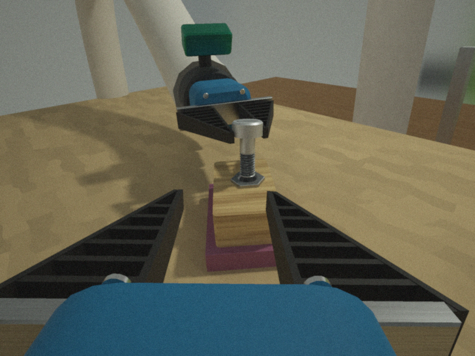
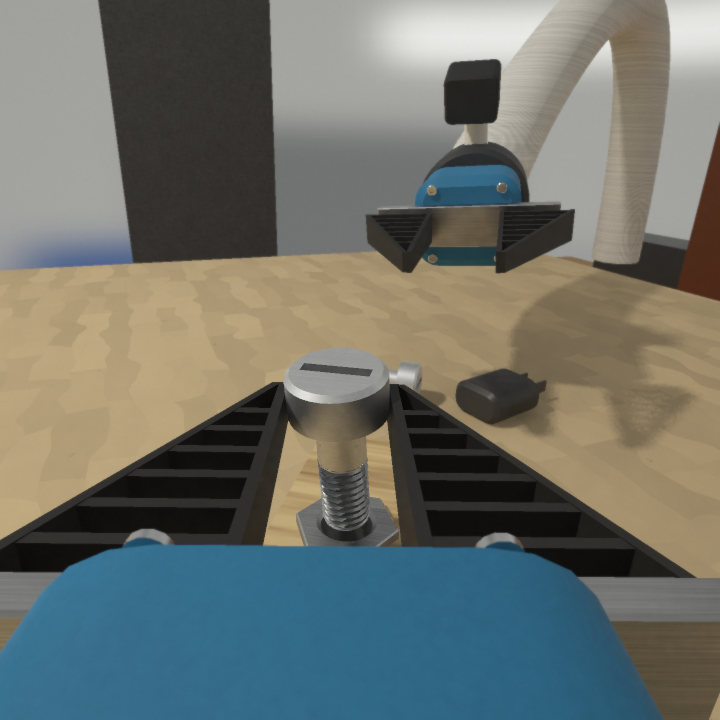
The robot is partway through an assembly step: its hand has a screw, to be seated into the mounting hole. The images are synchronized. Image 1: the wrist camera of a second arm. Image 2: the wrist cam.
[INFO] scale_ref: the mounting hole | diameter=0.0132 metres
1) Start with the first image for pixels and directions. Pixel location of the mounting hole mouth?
(247, 177)
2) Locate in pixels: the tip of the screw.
(247, 175)
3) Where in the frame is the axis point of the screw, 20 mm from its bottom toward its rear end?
(247, 150)
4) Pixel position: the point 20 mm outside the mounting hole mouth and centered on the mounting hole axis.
(246, 154)
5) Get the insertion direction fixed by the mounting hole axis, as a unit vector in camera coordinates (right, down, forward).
[0.05, 0.88, 0.46]
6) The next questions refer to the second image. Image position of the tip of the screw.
(346, 514)
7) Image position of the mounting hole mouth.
(346, 520)
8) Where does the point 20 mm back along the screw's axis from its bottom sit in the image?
(342, 451)
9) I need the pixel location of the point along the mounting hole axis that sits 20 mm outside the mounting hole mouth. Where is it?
(348, 452)
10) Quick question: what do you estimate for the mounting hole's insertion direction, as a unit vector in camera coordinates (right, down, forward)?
[-0.03, 0.93, 0.37]
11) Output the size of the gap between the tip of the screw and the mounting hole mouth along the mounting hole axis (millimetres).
2.1 mm
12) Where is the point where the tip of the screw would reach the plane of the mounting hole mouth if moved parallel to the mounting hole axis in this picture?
(346, 521)
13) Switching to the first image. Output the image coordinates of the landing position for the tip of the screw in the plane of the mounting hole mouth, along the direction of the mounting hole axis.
(247, 177)
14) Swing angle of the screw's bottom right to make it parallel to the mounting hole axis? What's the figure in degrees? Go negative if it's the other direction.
+2
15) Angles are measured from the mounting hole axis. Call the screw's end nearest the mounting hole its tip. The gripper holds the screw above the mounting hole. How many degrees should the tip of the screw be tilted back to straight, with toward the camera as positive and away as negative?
-8°
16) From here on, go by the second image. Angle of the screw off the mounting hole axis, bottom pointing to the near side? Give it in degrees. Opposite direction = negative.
-7
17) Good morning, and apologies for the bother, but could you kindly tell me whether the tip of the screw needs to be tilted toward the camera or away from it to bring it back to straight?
Toward
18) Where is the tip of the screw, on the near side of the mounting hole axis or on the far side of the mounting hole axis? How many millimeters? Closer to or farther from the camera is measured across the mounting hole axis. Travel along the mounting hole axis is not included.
near side, 0.2 mm
